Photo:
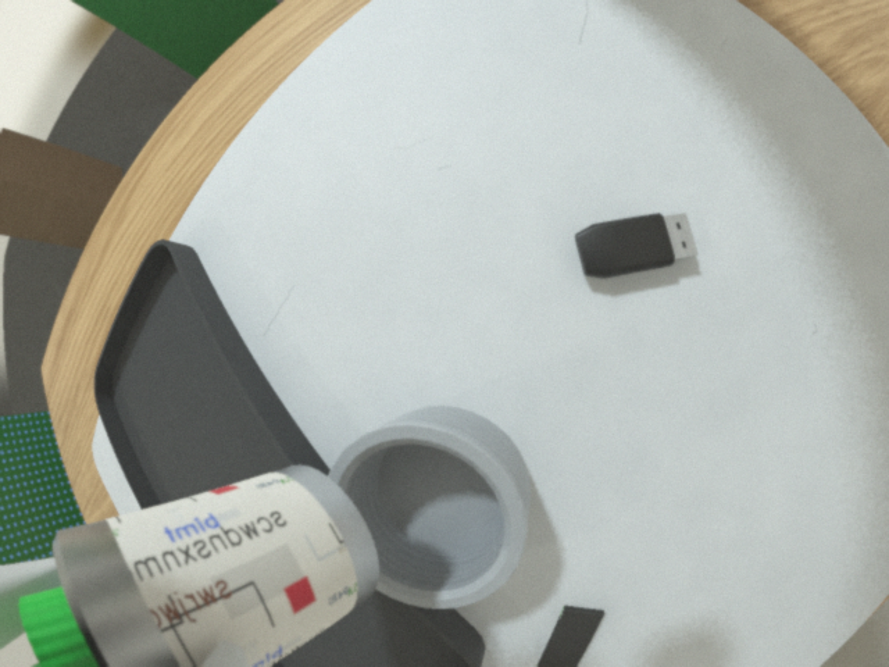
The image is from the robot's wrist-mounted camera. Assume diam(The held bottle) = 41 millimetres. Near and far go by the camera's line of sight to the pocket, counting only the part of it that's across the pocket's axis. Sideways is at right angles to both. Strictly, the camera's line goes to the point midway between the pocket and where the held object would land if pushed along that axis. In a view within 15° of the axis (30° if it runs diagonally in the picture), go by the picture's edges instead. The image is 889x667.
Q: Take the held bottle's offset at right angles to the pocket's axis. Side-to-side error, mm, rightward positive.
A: -16.4 mm
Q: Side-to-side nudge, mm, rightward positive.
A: 16.4 mm
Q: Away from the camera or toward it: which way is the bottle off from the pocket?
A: away
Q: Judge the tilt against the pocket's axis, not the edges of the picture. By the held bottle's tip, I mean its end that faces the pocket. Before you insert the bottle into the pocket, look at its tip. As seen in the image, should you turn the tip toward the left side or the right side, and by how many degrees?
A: The left side, 10.5 degrees
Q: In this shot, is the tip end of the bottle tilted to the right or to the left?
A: It's tilted to the right.
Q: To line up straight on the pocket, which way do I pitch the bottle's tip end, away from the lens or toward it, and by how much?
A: Away from the lens, 11.4°
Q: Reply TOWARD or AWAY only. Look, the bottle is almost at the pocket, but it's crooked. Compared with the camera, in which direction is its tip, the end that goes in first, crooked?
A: TOWARD
